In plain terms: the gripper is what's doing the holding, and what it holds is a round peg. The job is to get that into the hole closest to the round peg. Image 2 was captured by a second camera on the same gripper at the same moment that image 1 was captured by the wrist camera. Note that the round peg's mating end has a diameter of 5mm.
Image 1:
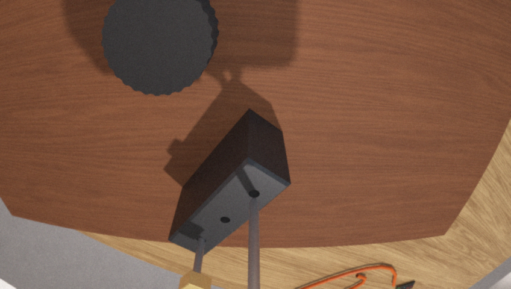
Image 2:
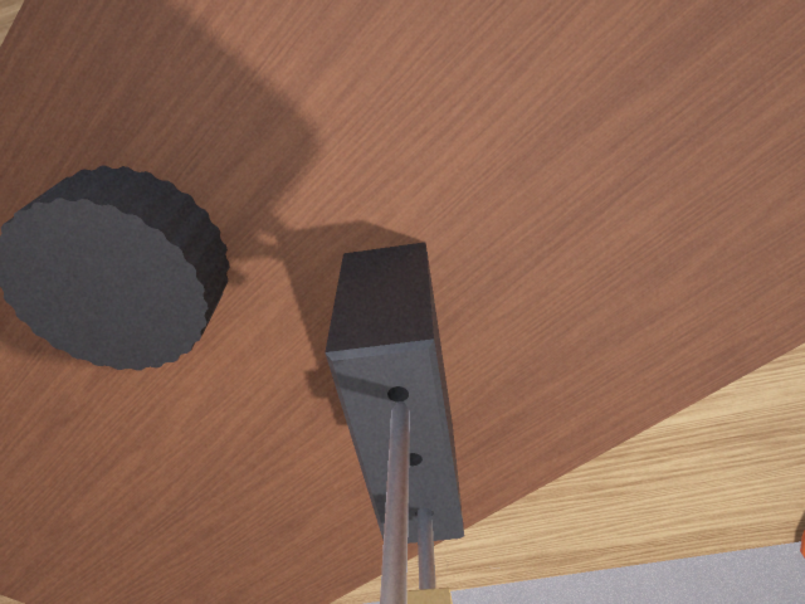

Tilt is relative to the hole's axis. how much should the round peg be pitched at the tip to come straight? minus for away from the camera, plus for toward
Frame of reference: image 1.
+2°
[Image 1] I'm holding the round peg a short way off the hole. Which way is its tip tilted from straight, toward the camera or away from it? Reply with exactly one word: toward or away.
away
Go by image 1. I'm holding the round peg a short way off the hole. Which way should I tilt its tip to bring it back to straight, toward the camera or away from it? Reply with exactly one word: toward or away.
toward
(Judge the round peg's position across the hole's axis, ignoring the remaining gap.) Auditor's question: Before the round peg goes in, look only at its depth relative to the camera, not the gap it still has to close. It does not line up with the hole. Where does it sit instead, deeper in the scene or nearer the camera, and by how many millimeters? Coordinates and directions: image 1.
Deeper in the scene, 1.1 mm
